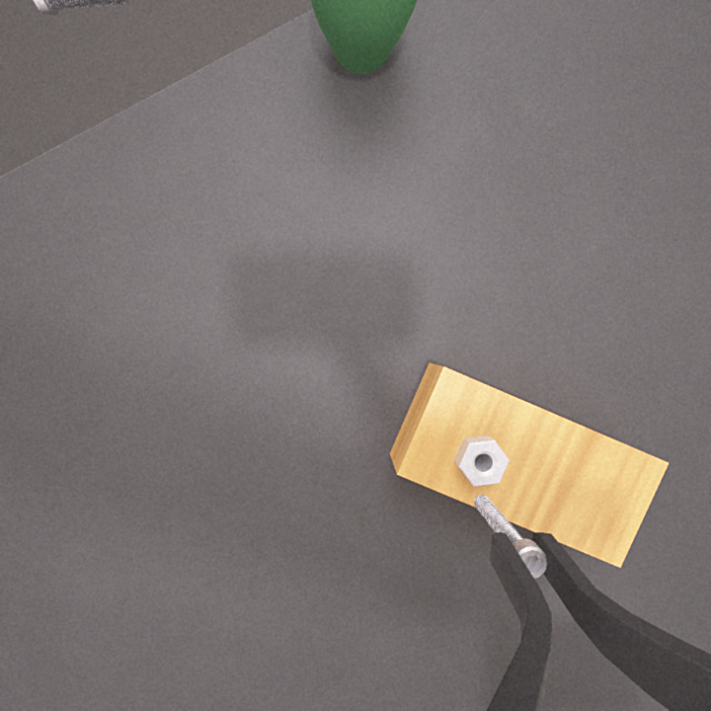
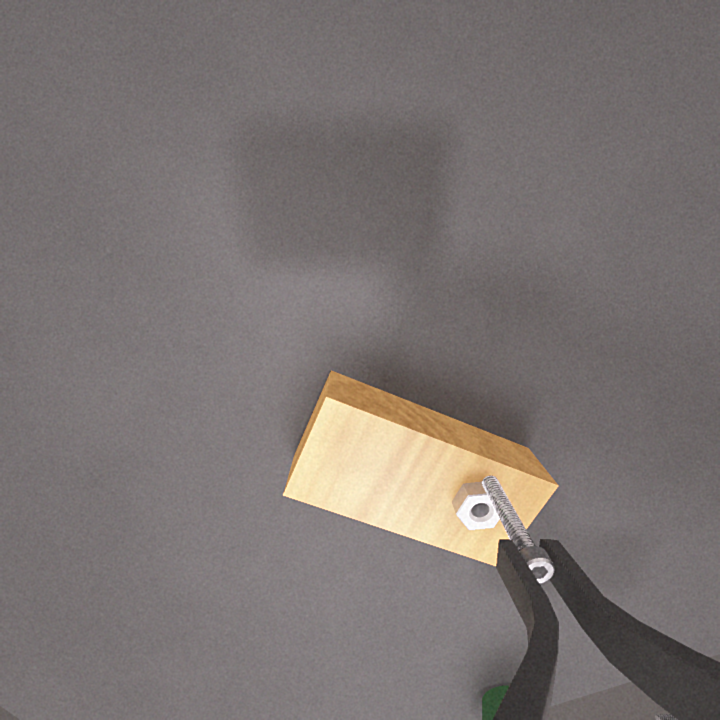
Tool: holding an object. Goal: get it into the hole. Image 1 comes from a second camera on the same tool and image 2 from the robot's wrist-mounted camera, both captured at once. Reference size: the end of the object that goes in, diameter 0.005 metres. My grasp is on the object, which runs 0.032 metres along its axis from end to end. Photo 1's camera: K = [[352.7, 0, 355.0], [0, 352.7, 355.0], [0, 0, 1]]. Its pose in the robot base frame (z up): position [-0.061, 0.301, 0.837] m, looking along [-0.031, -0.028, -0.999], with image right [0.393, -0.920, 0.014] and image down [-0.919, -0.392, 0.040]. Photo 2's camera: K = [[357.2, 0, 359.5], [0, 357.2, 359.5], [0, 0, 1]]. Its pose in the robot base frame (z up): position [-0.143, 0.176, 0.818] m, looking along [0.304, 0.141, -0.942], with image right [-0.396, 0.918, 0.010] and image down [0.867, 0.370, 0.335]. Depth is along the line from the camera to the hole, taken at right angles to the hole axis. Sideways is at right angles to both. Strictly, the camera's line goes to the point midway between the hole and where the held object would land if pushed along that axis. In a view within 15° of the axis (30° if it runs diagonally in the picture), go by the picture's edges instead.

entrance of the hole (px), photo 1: (484, 463)
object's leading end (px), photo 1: (481, 501)
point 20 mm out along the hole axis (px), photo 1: (513, 490)
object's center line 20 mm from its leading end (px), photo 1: (509, 536)
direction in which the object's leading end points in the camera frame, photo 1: [-0.01, -0.04, 1.00]
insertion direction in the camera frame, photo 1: [-0.01, -0.04, 1.00]
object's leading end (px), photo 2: (489, 481)
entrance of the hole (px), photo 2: (481, 512)
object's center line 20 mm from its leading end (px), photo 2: (516, 532)
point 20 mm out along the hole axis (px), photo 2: (505, 566)
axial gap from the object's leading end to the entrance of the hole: 0.1 mm
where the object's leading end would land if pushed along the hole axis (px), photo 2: (489, 481)
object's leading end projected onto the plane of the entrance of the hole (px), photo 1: (481, 501)
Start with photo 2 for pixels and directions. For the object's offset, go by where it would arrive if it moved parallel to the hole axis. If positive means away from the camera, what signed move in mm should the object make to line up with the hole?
+10.4 mm
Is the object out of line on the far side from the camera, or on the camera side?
On the camera side, 10.4 mm.
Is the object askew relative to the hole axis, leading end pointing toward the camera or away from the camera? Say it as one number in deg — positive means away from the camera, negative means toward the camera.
0
